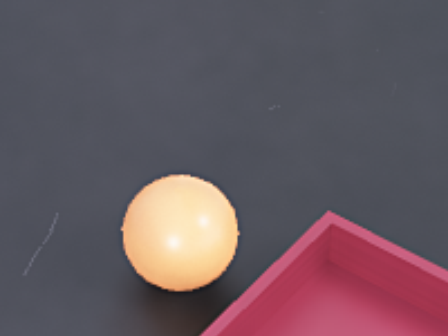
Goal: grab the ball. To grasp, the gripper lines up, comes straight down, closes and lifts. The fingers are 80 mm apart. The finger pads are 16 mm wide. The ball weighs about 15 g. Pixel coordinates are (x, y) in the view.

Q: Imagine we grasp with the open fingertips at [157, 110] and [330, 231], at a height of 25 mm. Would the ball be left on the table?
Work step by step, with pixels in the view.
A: Way in: clear.
Between the pads: nothing. They close 5 mm to the side of it.
Answer: Yes.
